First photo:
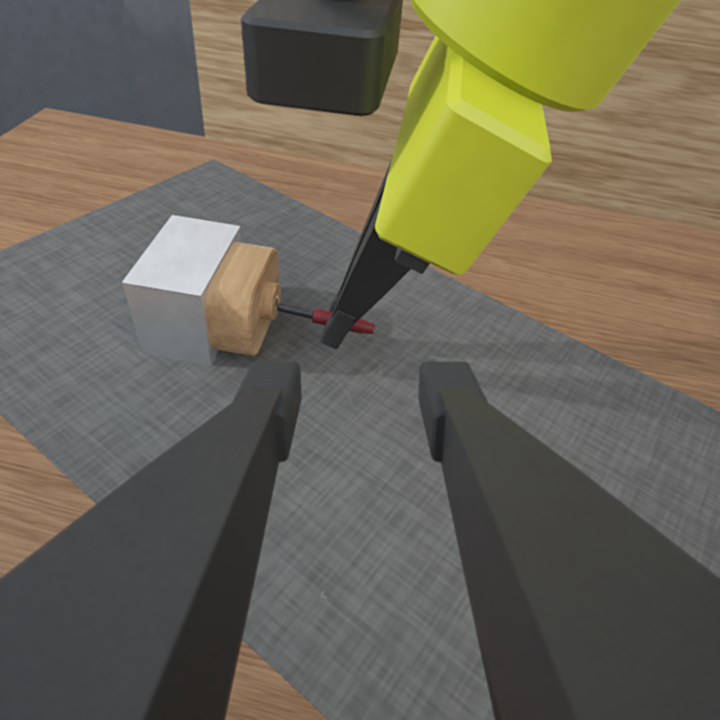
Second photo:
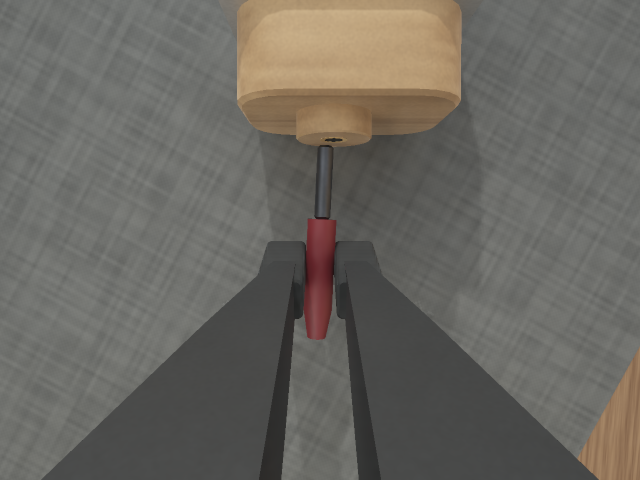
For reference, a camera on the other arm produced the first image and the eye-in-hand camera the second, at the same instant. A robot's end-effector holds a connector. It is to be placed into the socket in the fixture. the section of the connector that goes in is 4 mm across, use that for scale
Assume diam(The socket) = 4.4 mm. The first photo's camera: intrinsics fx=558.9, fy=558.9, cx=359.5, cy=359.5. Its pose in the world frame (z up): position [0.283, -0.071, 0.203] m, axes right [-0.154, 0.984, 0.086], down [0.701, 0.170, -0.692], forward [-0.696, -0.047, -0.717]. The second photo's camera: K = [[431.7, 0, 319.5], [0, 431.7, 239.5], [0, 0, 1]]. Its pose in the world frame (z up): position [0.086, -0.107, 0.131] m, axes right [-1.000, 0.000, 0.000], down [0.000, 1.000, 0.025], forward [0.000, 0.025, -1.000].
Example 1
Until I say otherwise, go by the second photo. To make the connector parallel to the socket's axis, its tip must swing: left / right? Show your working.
Tip at [325, 145]
30 mm back along its center line: [319, 267]
If it were straight, that would be at [325, 268]
The difference has a component of 6.0 px left
At about 4.04 px/mm, that's 6.0 / 4.04 = 1.5 mm
Its rear end leans asin(1.5 / 30) = 3° that way, so its tip points right
=> left
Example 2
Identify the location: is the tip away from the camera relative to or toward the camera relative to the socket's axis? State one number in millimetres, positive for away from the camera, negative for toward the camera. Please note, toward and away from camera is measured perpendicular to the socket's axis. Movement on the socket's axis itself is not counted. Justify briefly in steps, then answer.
The second photo: tip at [325, 145], socket at [333, 139]
The first photo: tip at [277, 306], socket at [276, 302]
Let g be the gap along the axis, d the offset away from the second photo's camera, and s the offset to the right in the second photo
s ≈ -2.0 mm
In the second photo it looks 1.4 mm out along the axis: 0.98 g + 0.2 d = 1.4
In the first photo it looks 2.1 mm across the axis (down is positive): 0.73 d - 0.68 s = 2.1
Solving: g = 1.2 mm, d = 1.0 mm
=> 1.0
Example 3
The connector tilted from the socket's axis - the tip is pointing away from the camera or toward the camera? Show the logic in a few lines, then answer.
If it were straight, the connector would be seen about 79° from end-on
It's seen about 81° from end-on
Its rear end leans 81 - 79 = 2° away from the camera, so its tip points toward the camera
=> toward
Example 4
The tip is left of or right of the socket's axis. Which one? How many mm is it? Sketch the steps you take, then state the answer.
Tip at [325, 145], socket at [333, 139]
Gap along the axis ≈ 1.2 mm
Pushed straight in, it lands at [325, 140]
Its miss has a component of 8.0 px left
Scale that way ≈ 4.12 px/mm
Offset = 8.0 / 4.12 = 1.9 mm
=> left, 1.9 mm
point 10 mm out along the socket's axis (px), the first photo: [296, 305]
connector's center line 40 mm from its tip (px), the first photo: [358, 325]
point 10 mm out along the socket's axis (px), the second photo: [333, 181]
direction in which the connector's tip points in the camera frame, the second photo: [0.05, -1.00, -0.06]
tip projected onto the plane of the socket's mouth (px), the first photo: [275, 306]
